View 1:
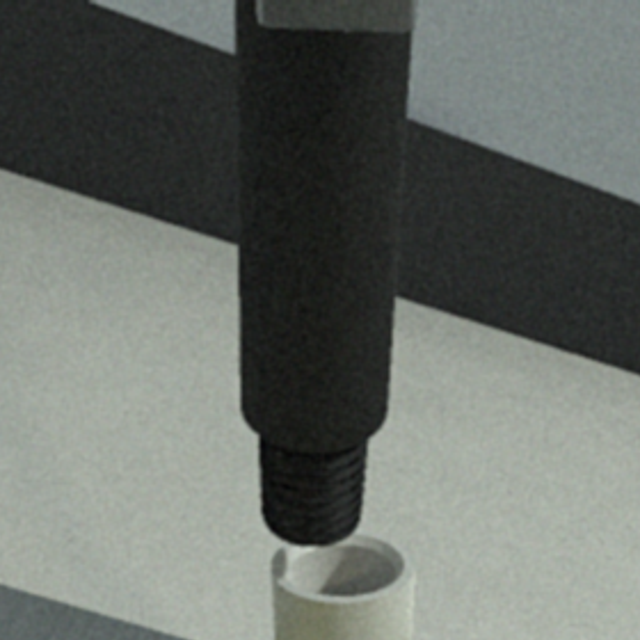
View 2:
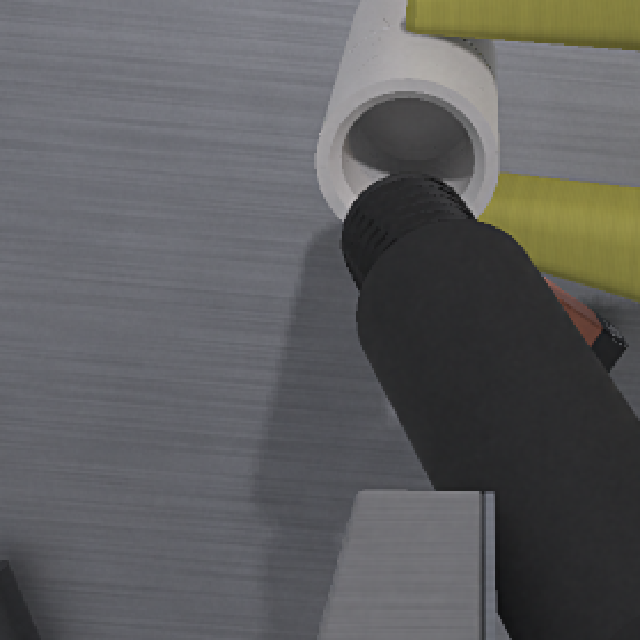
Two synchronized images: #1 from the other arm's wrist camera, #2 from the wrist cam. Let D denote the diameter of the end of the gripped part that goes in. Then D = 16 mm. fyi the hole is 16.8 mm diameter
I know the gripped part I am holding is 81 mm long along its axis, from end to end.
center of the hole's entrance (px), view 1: (342, 563)
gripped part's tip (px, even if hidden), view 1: (311, 513)
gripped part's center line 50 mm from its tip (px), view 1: (319, 193)
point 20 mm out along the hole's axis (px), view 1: (342, 446)
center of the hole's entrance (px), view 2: (407, 164)
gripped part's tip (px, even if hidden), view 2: (403, 230)
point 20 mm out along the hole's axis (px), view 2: (398, 235)
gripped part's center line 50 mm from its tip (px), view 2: (536, 454)
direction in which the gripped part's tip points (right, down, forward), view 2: [-0.29, -0.27, 0.92]
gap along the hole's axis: 8.9 mm
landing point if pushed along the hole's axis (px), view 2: (407, 199)
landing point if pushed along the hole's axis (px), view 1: (312, 563)
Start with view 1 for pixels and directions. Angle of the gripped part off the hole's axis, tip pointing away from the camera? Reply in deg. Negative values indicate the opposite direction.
16.5
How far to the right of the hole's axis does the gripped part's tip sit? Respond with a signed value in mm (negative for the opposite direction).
-4.8
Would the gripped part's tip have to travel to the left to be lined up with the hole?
no
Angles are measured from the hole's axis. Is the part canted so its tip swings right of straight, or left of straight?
Left
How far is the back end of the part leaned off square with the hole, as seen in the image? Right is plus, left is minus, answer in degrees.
2.2°
